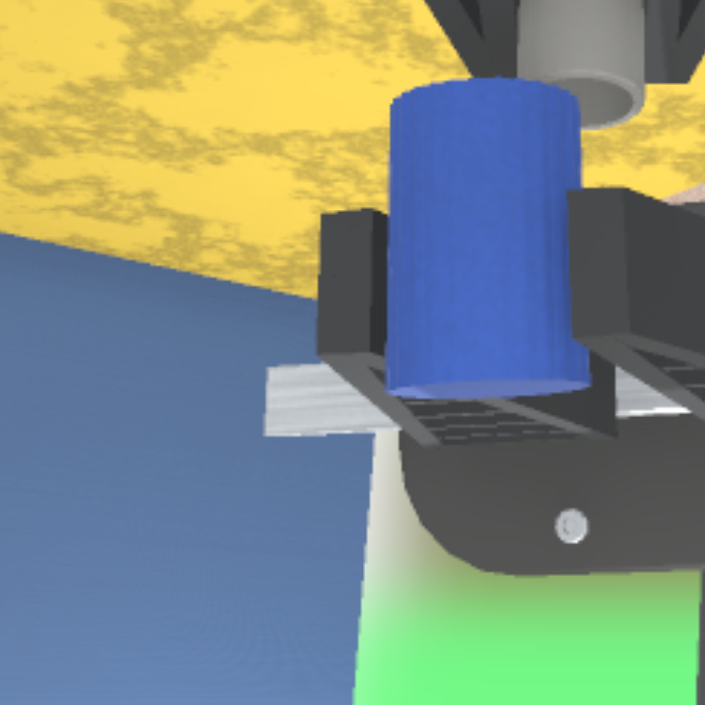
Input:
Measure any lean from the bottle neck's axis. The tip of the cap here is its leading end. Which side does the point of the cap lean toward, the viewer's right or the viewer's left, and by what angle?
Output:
The viewer's left, 3°

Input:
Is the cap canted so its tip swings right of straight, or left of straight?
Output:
Left

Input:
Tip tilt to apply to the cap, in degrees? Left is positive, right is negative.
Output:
-3°

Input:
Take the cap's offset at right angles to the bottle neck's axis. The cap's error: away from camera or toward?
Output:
Toward the camera.

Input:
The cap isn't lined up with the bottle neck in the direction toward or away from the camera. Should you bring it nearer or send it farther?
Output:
Farther

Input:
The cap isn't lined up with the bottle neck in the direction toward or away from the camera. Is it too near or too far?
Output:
Too near

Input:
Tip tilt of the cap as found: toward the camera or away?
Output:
As found, the tip is tilted 10° toward the camera.

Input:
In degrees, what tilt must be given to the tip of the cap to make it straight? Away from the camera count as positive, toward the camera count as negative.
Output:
+10°

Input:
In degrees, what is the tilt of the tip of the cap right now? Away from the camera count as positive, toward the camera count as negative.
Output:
-10°

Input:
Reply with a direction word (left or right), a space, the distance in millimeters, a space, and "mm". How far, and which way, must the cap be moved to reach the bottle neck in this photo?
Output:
right 8 mm
